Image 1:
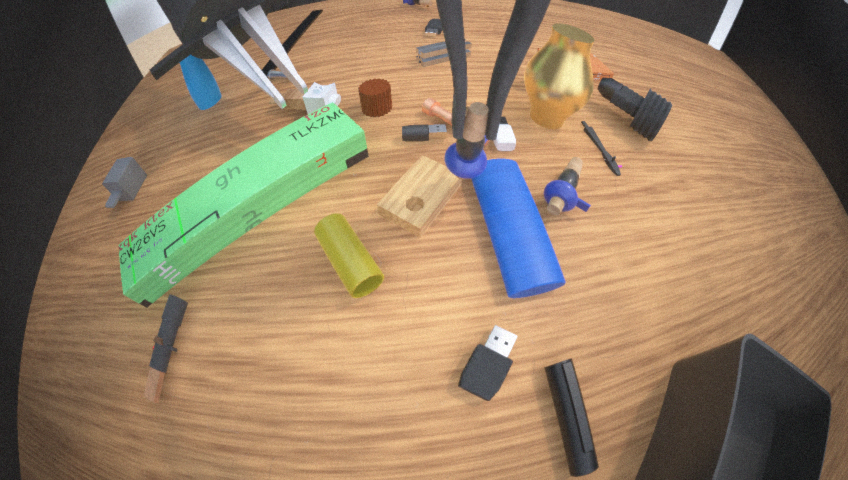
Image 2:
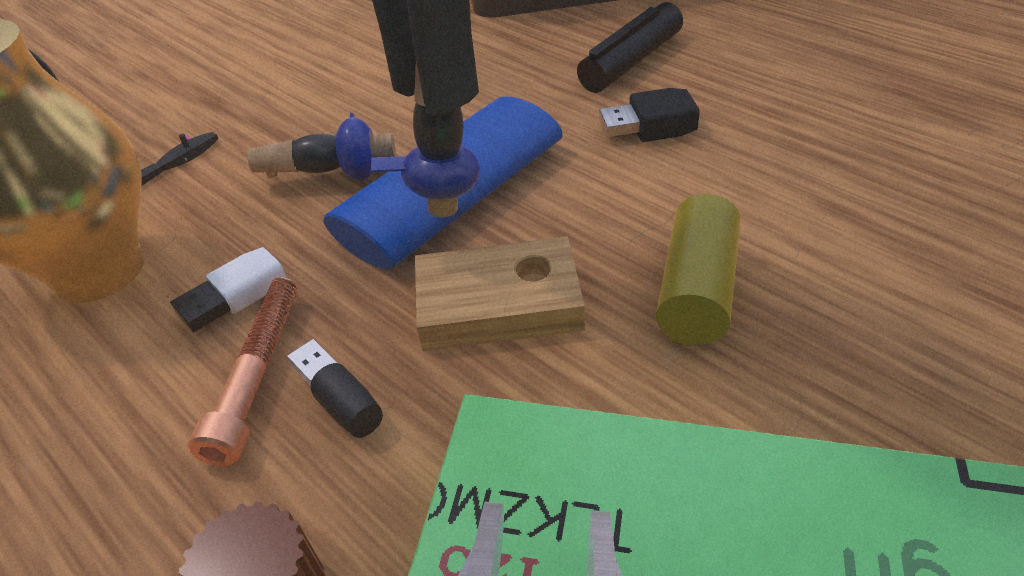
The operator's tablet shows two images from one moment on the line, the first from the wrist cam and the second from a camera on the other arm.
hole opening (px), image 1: [414, 203]
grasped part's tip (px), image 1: [462, 173]
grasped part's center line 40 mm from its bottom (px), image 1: [475, 122]
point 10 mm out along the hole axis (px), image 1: [414, 192]
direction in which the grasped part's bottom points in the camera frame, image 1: [-0.04, 0.37, 0.93]
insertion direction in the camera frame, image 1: [0.00, 0.50, 0.87]
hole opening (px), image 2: [533, 267]
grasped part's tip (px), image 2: [442, 209]
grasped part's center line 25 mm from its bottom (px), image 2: [438, 128]
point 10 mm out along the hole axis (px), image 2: [531, 241]
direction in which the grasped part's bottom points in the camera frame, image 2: [-0.01, 0.78, 0.62]
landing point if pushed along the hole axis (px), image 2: [448, 242]
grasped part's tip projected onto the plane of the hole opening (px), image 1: [460, 187]

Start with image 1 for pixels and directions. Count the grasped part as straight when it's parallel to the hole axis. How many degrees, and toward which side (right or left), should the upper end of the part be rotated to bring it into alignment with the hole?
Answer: 3° to the left

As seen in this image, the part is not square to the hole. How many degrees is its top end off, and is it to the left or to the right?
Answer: 3 degrees, to the right

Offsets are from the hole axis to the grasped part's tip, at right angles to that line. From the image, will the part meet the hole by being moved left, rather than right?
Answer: Yes

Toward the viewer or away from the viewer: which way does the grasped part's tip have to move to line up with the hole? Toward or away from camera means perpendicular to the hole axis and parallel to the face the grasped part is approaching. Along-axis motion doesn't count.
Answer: toward

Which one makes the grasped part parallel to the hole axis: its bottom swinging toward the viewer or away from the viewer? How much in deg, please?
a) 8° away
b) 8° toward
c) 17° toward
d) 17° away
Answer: b

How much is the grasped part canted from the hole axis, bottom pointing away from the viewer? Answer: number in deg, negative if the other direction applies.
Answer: 8

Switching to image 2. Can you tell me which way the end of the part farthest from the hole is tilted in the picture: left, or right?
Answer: Right

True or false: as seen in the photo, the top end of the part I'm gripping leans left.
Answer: False

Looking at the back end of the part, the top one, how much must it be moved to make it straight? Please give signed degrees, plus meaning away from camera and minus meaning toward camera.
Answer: -7°

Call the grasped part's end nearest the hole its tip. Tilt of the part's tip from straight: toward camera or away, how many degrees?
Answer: Toward, 7°
